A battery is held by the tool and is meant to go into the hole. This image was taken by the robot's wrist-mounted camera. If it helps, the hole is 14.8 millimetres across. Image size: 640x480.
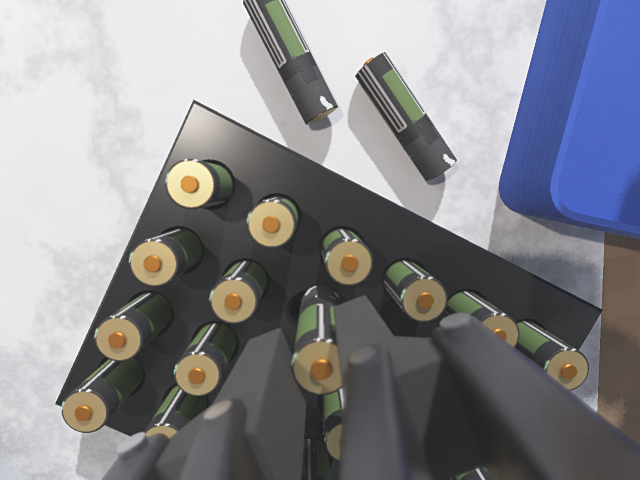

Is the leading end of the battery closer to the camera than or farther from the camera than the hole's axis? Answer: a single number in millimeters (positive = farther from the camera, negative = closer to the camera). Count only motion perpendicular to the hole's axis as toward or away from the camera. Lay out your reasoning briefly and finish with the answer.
Tip at (320, 304), hole at (310, 312)
Gap along the axis ≈ 1.6 mm
Pushed straight in, it lands at (320, 303)
Its miss has a component of 8.4 px closer to the camera
Scale that way ≈ 2.69 px/mm
Offset = 8.4 / 2.69 = 3.1 mm
So: -3.1
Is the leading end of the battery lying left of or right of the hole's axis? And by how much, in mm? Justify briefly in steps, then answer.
Tip at (320, 304), hole at (310, 312)
Gap along the axis ≈ 1.6 mm
Pushed straight in, it lands at (320, 303)
Its miss has a component of 11.4 px right
Scale that way ≈ 2.77 px/mm
Offset = 11.4 / 2.77 = 4.1 mm
So: 4.1 mm right
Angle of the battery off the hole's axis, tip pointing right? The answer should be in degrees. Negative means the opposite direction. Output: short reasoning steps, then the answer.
Tip at (320, 304)
50 mm back along its center line: (321, 368)
If it were straight, that would be at (328, 365)
The difference has a component of 7.1 px left
At about 4.24 px/mm, that's 7.1 / 4.24 = 1.7 mm
Its back end leans asin(1.7 / 50) = 2° that way, so its tip points right
So: +2
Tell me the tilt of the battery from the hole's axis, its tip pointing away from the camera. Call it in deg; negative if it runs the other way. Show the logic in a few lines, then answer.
If it were straight, the battery would be seen about 16° from end-on
It's seen about 17° from end-on
Its back end leans 17 - 16 = 1° farther from the camera, so its tip points closer to the camera
So: -1
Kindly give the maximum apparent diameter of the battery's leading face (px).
40
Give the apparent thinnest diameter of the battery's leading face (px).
38
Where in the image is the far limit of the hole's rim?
(311, 332)
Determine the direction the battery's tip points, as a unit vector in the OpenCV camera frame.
[0.00, -0.14, 0.99]
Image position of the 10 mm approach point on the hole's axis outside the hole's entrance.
(310, 321)
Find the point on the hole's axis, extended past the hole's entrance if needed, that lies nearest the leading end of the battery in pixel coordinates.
(310, 314)
